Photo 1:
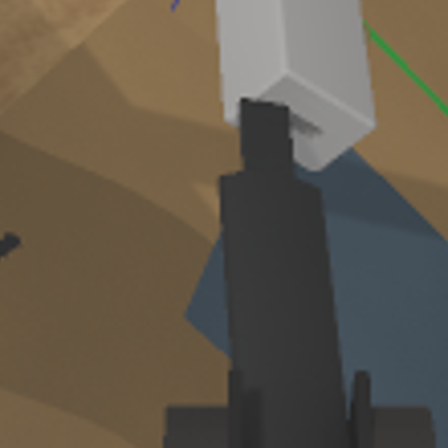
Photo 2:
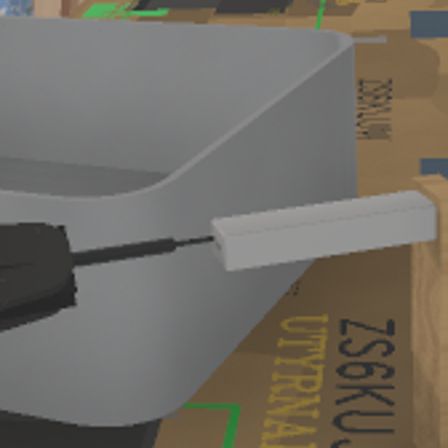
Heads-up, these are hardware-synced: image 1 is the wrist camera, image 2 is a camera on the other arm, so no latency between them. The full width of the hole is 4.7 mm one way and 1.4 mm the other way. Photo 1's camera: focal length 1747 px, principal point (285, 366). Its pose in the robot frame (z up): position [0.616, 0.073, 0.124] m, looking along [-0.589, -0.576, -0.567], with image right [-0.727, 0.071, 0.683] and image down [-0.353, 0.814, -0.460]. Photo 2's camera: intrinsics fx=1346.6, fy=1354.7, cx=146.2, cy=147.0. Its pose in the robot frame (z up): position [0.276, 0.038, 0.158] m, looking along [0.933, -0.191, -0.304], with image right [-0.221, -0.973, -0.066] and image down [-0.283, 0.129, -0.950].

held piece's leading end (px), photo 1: (262, 105)
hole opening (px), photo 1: (301, 125)
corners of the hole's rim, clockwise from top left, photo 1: (275, 118), (287, 108), (326, 132), (314, 141)
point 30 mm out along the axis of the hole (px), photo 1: (331, 415)
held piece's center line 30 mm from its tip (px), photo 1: (290, 400)
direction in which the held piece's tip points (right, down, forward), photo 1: [-0.08, -0.82, 0.57]
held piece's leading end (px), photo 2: (212, 238)
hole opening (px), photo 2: (218, 245)
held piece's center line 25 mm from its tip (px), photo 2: (99, 256)
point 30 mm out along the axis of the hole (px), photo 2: (80, 265)
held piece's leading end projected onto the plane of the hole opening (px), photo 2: (212, 238)
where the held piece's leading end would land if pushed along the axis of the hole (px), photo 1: (262, 103)
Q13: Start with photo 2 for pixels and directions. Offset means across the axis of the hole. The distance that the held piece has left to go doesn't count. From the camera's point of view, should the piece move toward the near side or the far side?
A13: Toward the near side.
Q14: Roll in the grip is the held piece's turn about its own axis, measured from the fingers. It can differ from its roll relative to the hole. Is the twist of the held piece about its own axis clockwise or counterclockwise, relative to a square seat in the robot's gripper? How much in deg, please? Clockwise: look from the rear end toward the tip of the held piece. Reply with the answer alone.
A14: clockwise, 17°
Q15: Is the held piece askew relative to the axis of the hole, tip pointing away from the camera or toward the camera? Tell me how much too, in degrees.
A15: 0°
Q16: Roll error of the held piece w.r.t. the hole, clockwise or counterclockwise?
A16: counterclockwise
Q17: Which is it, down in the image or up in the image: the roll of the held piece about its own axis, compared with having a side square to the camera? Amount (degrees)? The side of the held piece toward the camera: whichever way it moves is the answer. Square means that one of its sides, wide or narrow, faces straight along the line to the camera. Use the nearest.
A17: Can't tell exactly from this view: probably between 10° up and 53° down. I'd look again from closer, or from another side.
